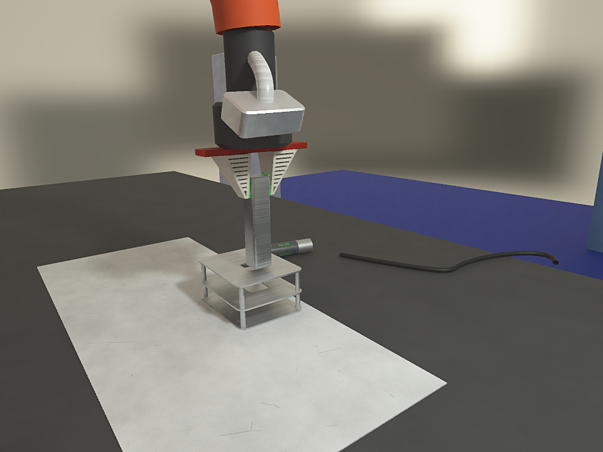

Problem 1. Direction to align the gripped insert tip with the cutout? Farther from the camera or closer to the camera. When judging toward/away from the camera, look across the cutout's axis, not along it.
farther

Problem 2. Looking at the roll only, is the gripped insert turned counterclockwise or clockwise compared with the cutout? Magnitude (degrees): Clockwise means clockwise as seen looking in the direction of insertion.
counterclockwise, 1 deg

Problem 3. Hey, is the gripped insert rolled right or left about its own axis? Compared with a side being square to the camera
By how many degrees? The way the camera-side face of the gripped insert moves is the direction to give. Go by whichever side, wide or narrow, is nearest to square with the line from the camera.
right, 31 deg

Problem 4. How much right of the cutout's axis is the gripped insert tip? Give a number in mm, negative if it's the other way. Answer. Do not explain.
+5

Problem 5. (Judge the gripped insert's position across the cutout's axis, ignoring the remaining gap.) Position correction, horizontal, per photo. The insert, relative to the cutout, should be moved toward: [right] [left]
Left

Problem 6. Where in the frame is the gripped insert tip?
[258, 265]

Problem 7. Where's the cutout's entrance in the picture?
[254, 265]

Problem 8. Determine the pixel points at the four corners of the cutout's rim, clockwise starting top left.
[239, 264], [258, 259], [269, 265], [250, 271]

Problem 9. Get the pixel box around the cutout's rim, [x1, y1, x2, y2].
[239, 259, 269, 271]

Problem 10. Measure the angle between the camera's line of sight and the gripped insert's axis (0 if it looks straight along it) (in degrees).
70 deg

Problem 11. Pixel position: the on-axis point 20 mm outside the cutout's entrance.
[253, 247]

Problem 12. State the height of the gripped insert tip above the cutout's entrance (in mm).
4 mm

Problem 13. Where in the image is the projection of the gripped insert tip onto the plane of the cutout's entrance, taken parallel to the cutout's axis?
[259, 268]

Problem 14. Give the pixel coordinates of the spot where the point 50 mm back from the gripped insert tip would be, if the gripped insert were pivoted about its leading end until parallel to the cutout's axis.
[256, 219]
